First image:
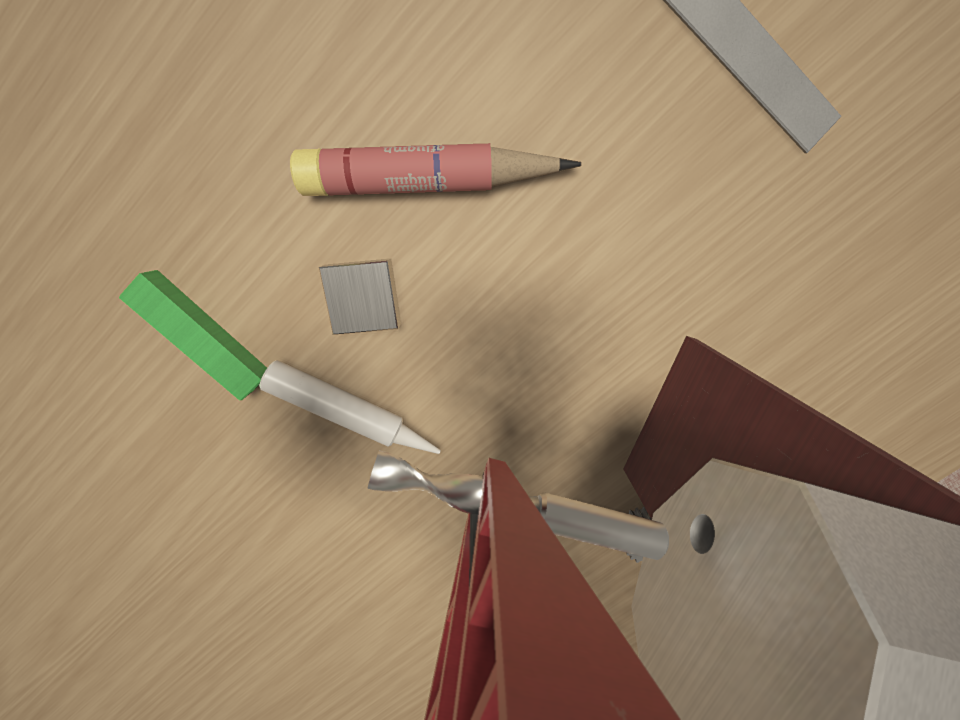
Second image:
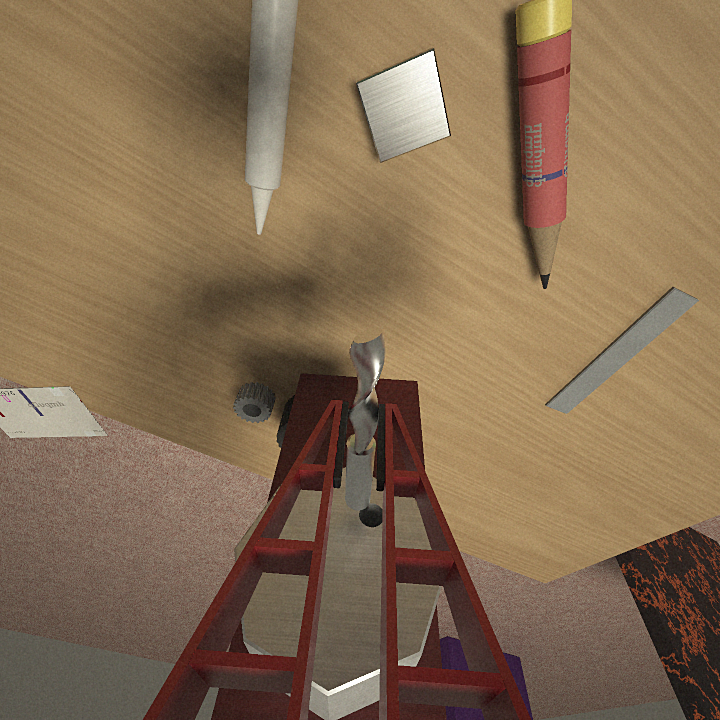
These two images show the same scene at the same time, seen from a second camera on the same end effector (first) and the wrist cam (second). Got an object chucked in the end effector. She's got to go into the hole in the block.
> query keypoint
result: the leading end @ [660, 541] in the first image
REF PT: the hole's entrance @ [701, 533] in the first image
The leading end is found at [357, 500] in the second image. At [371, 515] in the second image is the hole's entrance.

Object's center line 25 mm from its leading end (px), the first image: [565, 517]
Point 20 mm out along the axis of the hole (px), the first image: [625, 514]
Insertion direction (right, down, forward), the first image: [0.96, 0.27, 0.11]
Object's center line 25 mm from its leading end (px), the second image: [360, 456]
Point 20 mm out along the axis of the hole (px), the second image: [375, 483]
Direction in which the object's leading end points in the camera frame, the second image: [-0.04, 0.77, 0.64]
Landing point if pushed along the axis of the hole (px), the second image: [356, 512]
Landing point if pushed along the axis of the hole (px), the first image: [690, 548]
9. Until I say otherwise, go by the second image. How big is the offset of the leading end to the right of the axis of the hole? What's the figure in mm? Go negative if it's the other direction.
-5.5
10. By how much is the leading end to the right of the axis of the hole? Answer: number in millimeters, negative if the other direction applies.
-5.5
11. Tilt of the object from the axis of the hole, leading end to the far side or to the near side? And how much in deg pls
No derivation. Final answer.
0 degrees
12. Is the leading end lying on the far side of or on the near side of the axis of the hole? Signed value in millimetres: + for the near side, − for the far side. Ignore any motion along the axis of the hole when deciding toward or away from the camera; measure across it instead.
-0.5
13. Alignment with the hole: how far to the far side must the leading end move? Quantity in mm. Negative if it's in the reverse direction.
-0.5
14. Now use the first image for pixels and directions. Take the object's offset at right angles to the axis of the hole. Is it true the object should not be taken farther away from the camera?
Yes
